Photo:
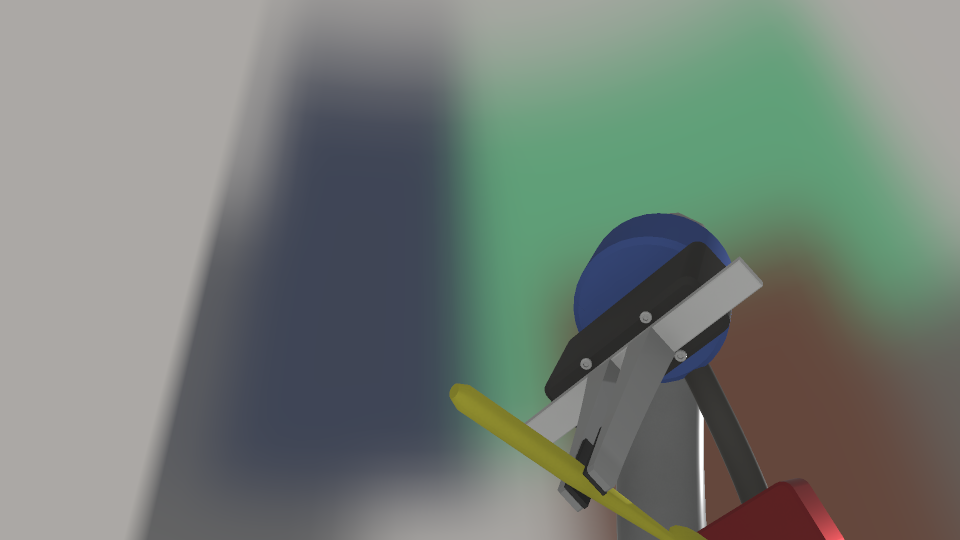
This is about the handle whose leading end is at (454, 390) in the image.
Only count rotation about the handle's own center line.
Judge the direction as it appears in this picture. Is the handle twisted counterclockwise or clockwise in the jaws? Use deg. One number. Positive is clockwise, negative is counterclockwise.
-3
